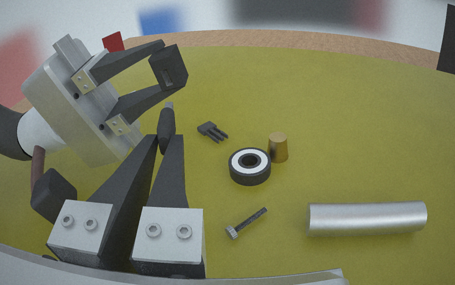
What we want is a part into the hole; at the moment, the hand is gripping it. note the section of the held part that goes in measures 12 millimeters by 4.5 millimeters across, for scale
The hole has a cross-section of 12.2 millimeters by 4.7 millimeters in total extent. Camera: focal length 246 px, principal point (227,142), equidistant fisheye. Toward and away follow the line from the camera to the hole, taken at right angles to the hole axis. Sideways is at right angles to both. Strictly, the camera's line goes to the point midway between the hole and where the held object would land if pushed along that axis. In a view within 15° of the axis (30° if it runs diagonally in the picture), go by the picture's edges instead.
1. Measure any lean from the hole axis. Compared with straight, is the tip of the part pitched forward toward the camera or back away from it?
The tip is pitched back away from the camera.
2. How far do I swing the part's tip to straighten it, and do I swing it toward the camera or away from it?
10°, toward the camera
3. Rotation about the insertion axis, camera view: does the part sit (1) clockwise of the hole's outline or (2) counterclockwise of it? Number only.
1
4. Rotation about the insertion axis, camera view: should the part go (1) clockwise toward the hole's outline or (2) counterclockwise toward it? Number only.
2
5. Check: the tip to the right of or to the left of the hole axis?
right
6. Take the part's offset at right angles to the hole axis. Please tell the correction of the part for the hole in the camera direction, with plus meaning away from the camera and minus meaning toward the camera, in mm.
-5.8 mm
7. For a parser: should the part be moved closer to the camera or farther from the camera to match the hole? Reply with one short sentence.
It should be moved closer to the camera.
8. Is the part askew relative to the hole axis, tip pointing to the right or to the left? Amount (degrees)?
4 degrees left
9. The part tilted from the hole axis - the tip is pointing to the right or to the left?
left
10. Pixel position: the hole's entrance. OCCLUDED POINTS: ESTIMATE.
(166,77)
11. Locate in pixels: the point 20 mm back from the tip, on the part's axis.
(167,129)
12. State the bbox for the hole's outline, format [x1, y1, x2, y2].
[159, 68, 173, 86]
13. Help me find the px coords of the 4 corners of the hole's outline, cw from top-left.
(159,70), (166,68), (173,84), (166,86)
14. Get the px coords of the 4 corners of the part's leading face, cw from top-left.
(165,101), (173,101), (174,119), (167,119)
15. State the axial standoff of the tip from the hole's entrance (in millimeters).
23.5
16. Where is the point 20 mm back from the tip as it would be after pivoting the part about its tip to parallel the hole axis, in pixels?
(162,132)
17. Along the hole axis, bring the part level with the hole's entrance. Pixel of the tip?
(177,89)
